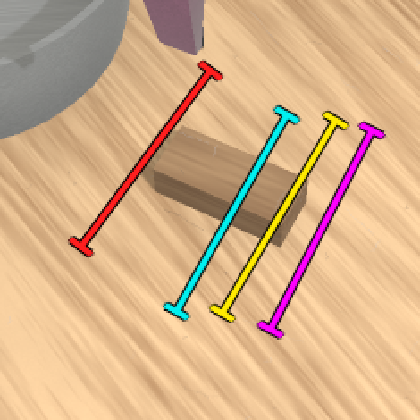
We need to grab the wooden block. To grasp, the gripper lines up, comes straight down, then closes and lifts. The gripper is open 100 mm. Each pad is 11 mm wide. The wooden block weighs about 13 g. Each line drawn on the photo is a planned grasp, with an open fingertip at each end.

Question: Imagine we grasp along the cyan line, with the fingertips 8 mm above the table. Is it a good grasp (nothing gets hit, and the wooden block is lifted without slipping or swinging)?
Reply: Yes
